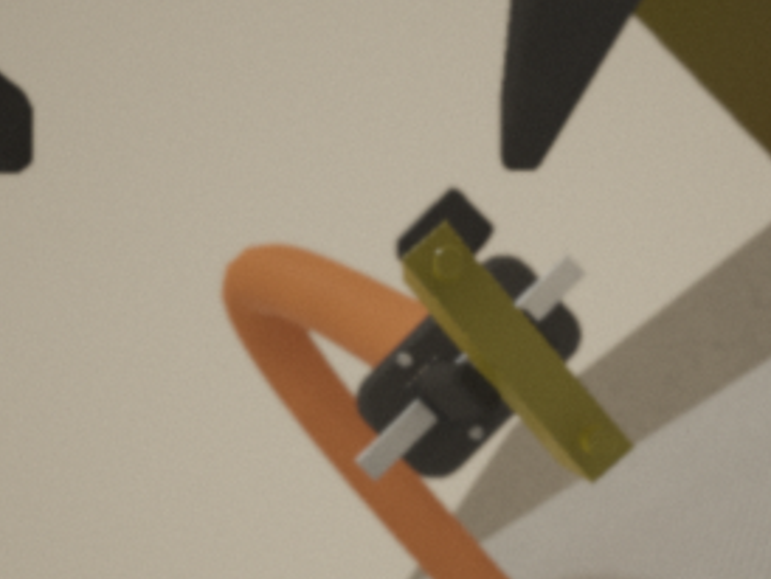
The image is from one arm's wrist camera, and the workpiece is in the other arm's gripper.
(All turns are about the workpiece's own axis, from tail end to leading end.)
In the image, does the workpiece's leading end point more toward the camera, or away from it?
toward

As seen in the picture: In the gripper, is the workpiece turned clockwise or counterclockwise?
clockwise

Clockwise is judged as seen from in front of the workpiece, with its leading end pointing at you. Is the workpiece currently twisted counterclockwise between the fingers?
no

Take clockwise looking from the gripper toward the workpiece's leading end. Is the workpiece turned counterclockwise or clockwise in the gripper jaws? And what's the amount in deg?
counterclockwise, 4°
